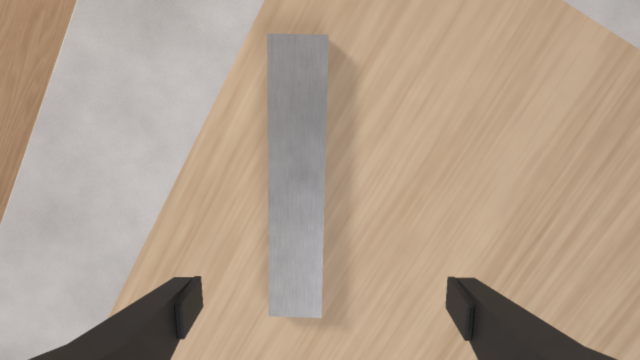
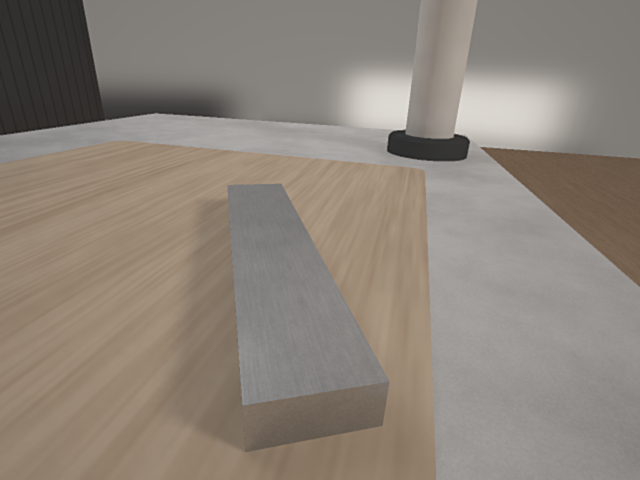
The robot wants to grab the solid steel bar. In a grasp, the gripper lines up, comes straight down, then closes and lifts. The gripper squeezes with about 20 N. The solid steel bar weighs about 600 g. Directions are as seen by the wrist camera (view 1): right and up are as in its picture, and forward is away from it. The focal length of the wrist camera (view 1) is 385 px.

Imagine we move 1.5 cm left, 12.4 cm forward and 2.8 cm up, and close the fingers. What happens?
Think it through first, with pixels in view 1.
Open fingertips: [241, 184] and [352, 184]
Their height above the table: 0.7 cm
Way in: clear.
The fingers overlap it by 0.7 cm from their tips.
Width at the pads: 3.2 cm
Once gripped, the pads press on it head-on.
Weight: about 600 g
Center of mass: [297, 183], 0.0 cm horizontally from the middle of where it's gripped
The pads can hold that.
Answer: It's held firmly, and lifts cleanly.

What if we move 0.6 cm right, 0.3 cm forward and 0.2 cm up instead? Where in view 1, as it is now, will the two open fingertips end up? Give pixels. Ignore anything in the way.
[229, 281] and [465, 282]

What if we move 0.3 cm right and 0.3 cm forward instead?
[218, 287] and [453, 288]
